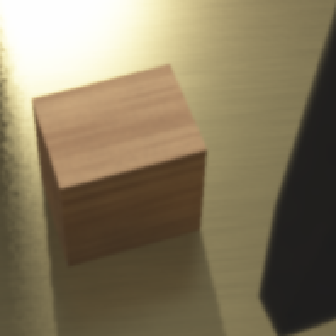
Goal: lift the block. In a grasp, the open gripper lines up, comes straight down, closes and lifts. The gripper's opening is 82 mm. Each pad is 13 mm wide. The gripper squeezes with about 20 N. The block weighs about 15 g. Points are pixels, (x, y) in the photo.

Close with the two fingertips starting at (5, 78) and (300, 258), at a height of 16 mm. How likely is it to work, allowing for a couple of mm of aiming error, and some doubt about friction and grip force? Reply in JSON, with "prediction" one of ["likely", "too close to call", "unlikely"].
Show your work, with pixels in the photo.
Way in: clear.
The fingers overlap it by 16 mm from their tips.
Width at the pads: 29 mm
Once gripped, the pads press on it about 5° from head-on.
Weight: about 15 g
Center of mass: (118, 166), 5 mm horizontally from the middle of where it's gripped
The pads can hold that.
Answer: {"prediction": "likely"}
